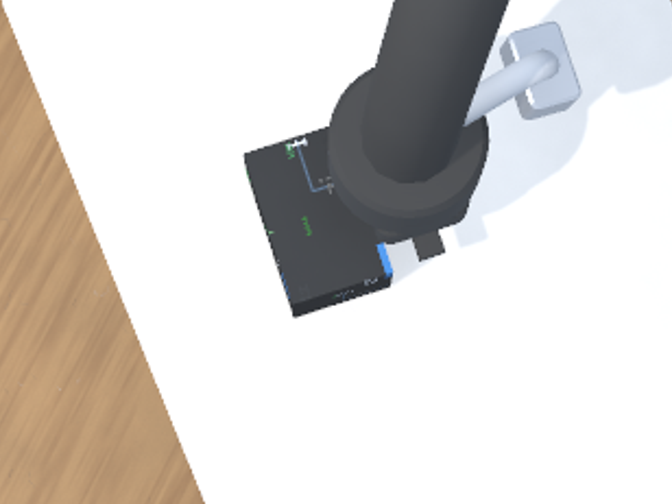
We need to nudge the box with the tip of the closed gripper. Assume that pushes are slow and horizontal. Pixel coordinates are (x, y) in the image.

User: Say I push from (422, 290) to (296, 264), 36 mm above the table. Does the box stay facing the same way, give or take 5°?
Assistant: No
